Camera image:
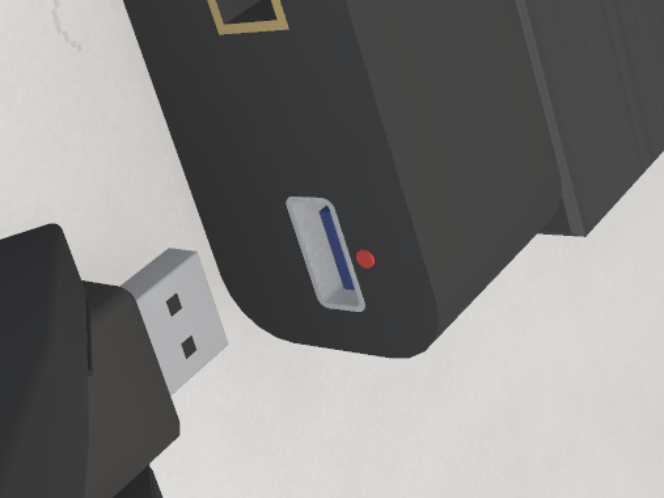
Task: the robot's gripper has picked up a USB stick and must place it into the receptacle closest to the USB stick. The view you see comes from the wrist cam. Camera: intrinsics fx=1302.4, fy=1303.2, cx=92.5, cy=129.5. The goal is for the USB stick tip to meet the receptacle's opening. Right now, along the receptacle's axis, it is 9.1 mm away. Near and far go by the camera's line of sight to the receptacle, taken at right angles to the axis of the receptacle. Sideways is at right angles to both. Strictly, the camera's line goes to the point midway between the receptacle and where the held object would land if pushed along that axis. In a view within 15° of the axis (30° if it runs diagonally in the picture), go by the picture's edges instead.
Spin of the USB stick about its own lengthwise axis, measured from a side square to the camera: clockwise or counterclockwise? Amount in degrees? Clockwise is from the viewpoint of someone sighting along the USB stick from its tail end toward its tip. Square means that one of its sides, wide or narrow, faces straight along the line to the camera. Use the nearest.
clockwise, 33°
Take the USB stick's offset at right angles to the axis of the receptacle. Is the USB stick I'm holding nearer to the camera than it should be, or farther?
It's farther than it should be.
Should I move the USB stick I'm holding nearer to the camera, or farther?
I should move it nearer.
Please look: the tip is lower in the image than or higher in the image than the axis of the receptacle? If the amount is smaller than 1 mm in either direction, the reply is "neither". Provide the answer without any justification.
higher
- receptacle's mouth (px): (325, 254)
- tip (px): (199, 295)
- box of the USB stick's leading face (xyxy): [168, 246, 230, 344]
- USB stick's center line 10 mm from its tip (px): (140, 345)
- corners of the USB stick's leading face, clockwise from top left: (168, 246), (198, 250), (230, 344), (200, 339)
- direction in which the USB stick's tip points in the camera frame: [0.67, -0.45, 0.59]
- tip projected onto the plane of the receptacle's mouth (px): (249, 253)
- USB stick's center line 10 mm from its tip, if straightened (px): (140, 345)
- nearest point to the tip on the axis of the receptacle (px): (275, 298)
